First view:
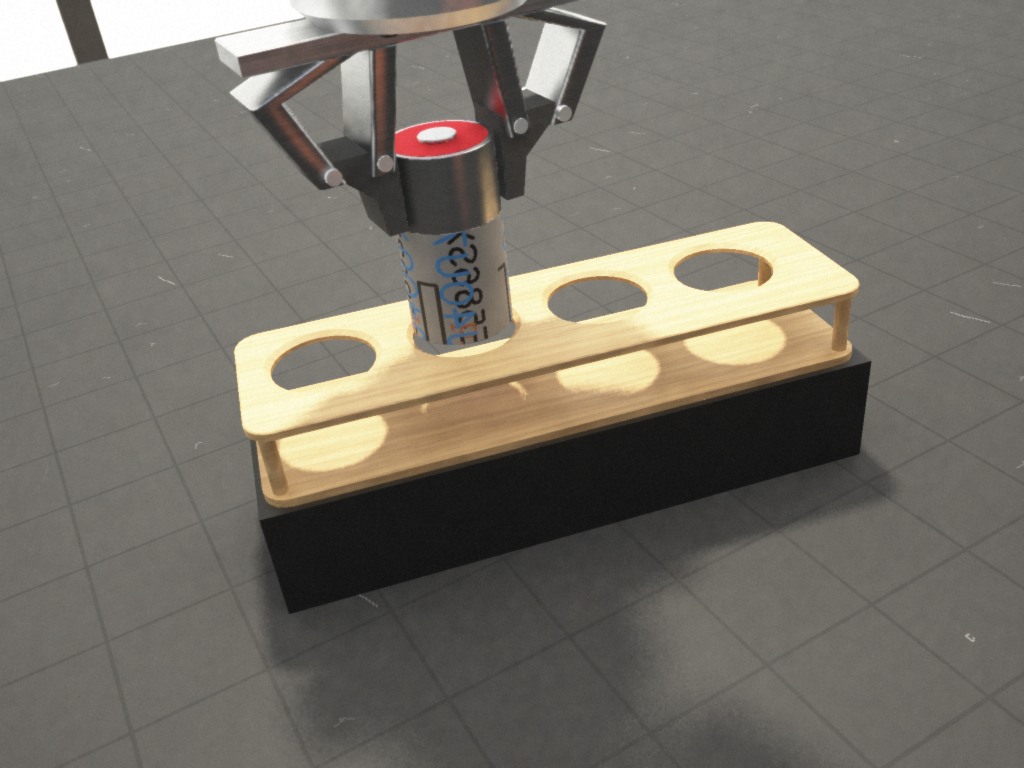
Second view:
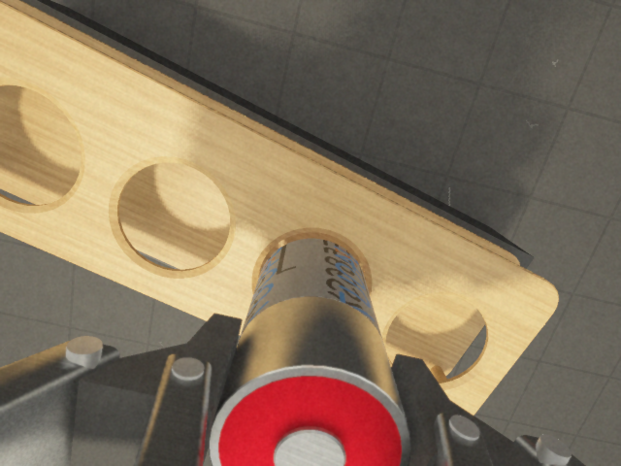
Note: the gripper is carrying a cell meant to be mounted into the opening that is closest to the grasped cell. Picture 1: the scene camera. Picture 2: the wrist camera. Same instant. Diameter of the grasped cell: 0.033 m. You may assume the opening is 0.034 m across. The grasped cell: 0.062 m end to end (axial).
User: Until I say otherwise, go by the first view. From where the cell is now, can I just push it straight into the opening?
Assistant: Yes. It's lined up and straight, so slide it straight in.
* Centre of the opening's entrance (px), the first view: x=463, y=326
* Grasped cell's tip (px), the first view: x=462, y=319
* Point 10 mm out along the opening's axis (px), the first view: x=459, y=299
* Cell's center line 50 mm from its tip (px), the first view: x=442, y=173
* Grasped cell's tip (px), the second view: x=311, y=288
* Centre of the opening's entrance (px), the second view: x=311, y=285
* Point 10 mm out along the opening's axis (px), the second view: x=311, y=300
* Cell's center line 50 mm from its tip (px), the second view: x=310, y=405
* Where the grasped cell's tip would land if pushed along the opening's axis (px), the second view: x=311, y=285
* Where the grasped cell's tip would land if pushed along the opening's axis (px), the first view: x=463, y=326
